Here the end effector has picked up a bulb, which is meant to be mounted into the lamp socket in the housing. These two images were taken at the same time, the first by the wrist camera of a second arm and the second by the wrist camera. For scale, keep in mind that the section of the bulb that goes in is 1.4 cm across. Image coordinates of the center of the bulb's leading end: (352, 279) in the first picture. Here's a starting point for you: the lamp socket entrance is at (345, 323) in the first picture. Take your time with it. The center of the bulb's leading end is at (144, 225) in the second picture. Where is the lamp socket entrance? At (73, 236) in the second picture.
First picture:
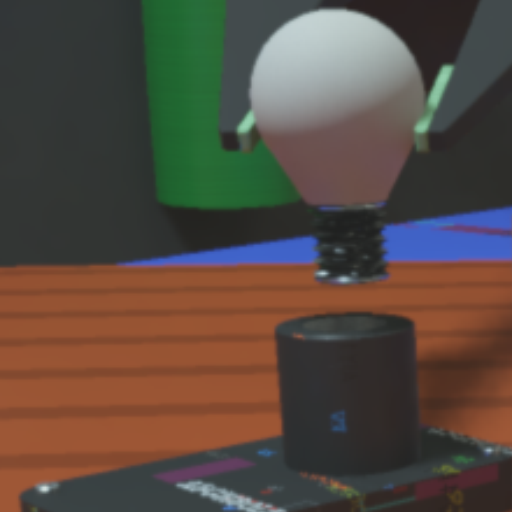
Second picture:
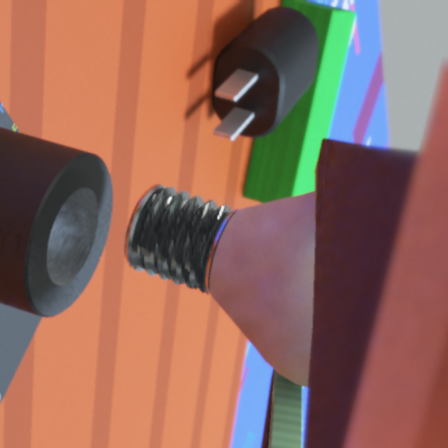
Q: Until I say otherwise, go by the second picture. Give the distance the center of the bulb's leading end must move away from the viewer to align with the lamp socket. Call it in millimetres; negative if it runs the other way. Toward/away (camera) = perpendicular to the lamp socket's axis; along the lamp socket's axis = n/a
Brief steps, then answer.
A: The second picture: leading end at (144, 225), lamp socket at (73, 236)
The first picture: leading end at (352, 279), lamp socket at (345, 323)
Let g be the gap along the axis, d the offset away from the second picture's camera, and s the offset downward in the second picture
s ≈ -4.6 mm
In the second picture it looks 9.5 mm out along the axis: 0.91 g + 0.42 d + 0.01 s = 9.5
In the first picture it looks 7.9 mm out along the axis: 0.98 g - 0.14 d + 0.1 s = 7.9
Solving: g = 9.0 mm, d = 3.2 mm
Answer: -3.2
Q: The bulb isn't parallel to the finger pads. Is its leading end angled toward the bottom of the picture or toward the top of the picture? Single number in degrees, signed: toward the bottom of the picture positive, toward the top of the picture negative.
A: -1
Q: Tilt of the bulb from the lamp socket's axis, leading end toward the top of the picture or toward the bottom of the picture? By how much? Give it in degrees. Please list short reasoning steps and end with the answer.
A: Leading end at (144, 225)
20 mm back along its center line: (266, 265)
If it were straight, that would be at (268, 262)
The difference has a component of 3.7 px toward the bottom of the picture
At about 6.77 px/mm, that's 3.7 / 6.77 = 0.5 mm
Its rear end leans asin(0.5 / 20) = 1° that way, so its leading end points toward the top of the picture
Answer: 1° up
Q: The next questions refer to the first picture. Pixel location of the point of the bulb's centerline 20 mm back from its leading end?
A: (343, 166)
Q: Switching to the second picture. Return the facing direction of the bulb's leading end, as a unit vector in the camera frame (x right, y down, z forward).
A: [-0.93, -0.30, 0.19]
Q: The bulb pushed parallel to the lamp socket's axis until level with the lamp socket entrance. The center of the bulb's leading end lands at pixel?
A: (91, 210)
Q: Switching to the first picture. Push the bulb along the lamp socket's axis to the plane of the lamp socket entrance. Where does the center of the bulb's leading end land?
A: (355, 328)
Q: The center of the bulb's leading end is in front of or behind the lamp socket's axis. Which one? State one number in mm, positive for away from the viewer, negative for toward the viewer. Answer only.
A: -5.4
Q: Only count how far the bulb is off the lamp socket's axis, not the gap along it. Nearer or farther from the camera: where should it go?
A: farther
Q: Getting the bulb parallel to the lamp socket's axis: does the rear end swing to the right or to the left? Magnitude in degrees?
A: 1° right
